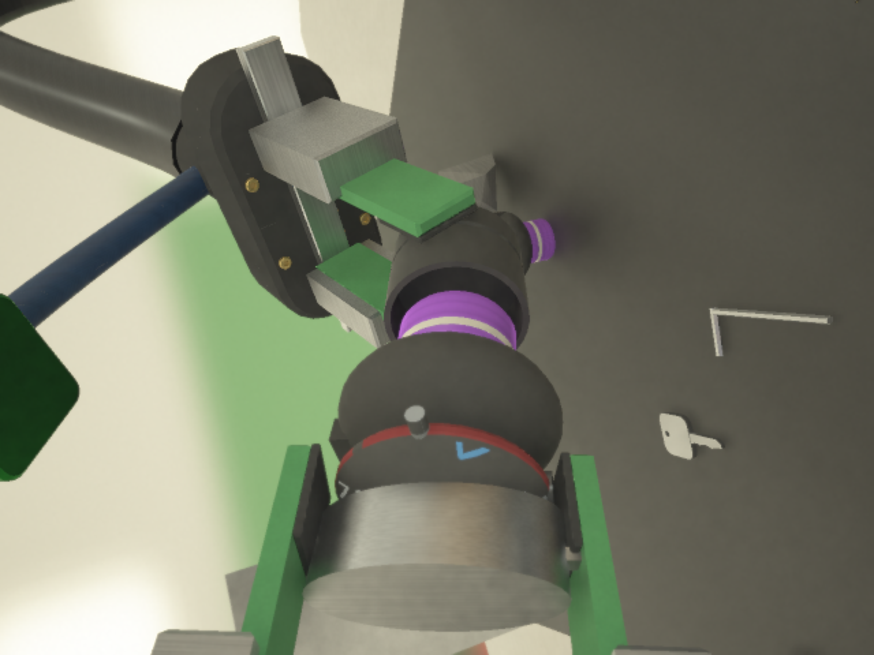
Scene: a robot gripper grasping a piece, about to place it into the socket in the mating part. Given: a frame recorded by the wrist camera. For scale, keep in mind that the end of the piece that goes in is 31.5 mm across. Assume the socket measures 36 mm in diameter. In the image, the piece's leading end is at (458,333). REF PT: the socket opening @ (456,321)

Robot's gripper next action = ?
Tilt the piece's tail end 3.4° right and 2.3° toward the camera, pivoting on its tip. Move the piece 3.2 mm toward the camera. Then push it straight in.

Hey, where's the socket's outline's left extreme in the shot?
(390,321)

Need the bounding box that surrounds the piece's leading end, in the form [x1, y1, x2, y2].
[403, 290, 513, 371]

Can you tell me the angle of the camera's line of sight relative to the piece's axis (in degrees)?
42.9°

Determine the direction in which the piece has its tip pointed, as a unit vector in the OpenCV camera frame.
[0.08, -0.67, 0.74]

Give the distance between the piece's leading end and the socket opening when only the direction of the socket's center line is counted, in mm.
1.2 mm

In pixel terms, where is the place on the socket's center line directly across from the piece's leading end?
(456,324)

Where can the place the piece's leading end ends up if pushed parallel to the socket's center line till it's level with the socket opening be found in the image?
(458,330)
